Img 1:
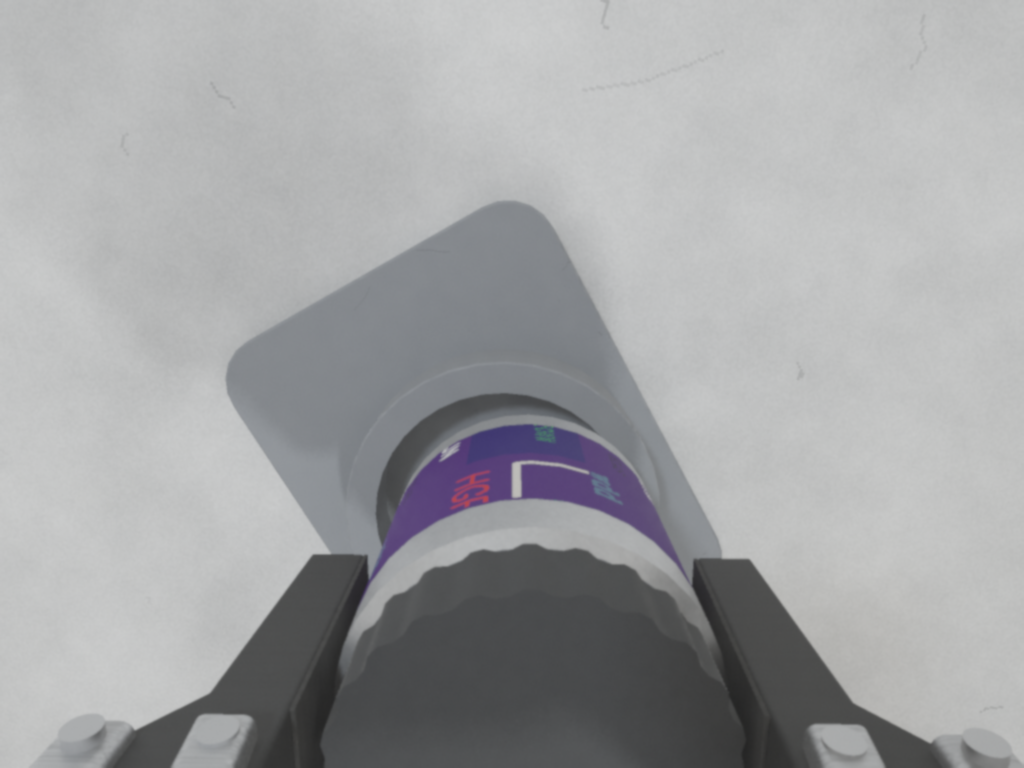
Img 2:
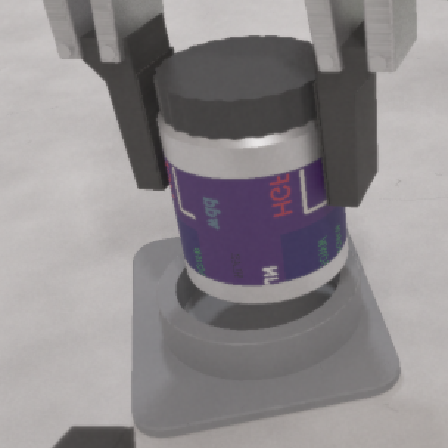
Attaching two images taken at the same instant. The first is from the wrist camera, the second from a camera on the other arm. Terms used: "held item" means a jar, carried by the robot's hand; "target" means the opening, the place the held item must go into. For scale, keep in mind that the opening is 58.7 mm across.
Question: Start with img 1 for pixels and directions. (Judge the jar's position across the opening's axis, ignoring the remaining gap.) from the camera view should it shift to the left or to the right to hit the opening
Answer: to the left
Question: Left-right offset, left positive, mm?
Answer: -5.1 mm
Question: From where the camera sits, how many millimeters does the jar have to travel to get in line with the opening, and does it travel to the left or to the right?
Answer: 5.1 mm, to the left
